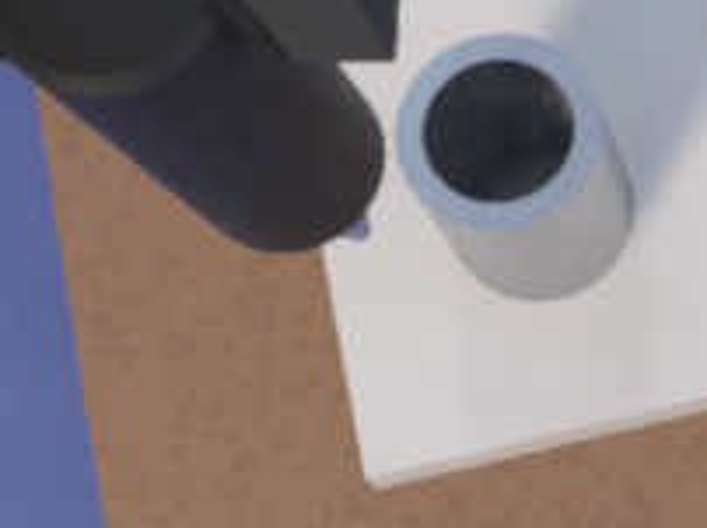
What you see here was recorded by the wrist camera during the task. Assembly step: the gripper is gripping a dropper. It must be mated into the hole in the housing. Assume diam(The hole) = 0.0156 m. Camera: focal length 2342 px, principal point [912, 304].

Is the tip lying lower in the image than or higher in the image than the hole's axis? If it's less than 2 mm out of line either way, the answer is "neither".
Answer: lower

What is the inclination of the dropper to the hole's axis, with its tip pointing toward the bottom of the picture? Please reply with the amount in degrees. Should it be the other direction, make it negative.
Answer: -3

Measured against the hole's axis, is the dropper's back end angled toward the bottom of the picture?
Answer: yes
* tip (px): [359, 230]
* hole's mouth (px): [498, 130]
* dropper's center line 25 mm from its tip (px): [291, 162]
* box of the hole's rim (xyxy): [422, 59, 574, 203]
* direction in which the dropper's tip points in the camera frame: [0.00, 0.20, 0.98]
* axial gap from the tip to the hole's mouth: 10.5 mm
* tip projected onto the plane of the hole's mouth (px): [383, 260]
